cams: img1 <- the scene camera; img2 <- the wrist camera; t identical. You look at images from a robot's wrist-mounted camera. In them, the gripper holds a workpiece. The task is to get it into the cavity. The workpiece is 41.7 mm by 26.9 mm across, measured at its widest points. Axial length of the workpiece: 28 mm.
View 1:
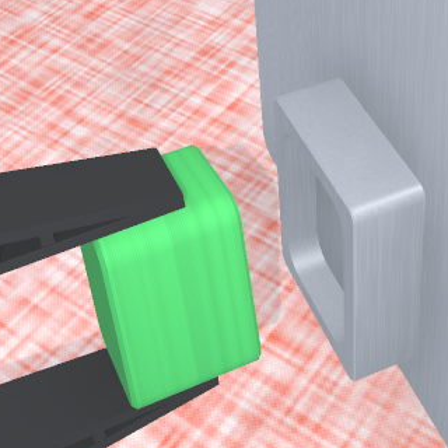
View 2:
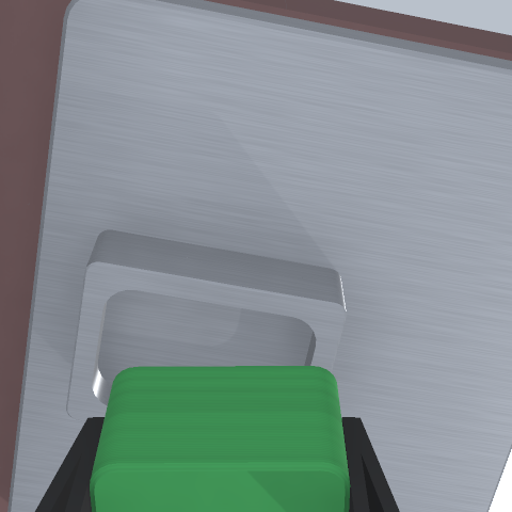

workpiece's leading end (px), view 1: (228, 250)
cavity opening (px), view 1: (313, 240)
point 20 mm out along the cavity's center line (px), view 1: (226, 272)
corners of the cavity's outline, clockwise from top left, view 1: (281, 122), (343, 217), (344, 357), (289, 259)
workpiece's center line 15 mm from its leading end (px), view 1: (159, 275)
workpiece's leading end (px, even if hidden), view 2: (225, 422)
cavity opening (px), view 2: (202, 364)
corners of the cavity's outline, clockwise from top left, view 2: (106, 285), (321, 322), (292, 437), (88, 404)
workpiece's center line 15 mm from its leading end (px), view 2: (223, 477)
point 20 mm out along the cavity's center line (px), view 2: (196, 423)
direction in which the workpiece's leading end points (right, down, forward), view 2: [-0.01, -0.42, 0.91]
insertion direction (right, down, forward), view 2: [0.00, -0.39, 0.92]
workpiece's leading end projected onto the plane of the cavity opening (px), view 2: (229, 365)
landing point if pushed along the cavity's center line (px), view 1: (311, 220)
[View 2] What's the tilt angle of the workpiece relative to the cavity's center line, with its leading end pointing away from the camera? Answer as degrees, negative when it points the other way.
-2
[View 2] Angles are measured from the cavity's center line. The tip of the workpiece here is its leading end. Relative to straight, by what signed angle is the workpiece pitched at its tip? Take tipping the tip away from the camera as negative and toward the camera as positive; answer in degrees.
+2°
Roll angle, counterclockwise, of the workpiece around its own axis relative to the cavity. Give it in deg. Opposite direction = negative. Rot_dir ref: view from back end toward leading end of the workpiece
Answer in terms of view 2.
+11
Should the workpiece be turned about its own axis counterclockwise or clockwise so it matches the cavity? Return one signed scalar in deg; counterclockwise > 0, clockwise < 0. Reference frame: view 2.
-11
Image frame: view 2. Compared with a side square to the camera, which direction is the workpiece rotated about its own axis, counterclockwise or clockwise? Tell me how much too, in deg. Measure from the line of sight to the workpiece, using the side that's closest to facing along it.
3° counterclockwise
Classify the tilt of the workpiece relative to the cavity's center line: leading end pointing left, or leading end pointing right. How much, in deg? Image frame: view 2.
1° left
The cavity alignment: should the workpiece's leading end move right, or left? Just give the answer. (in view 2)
left
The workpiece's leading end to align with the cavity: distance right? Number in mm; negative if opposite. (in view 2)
-5.6
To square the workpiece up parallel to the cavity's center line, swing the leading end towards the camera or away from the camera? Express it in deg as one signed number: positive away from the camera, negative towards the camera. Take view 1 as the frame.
-2
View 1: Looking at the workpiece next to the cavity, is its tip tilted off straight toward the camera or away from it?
Its tip is tilted off away from the camera.
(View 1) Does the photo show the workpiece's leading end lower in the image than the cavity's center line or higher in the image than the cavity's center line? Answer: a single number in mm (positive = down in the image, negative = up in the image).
-4.0
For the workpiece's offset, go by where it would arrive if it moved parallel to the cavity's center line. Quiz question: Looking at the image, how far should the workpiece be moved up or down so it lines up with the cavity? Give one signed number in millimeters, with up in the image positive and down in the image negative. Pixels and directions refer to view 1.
-4.0 mm
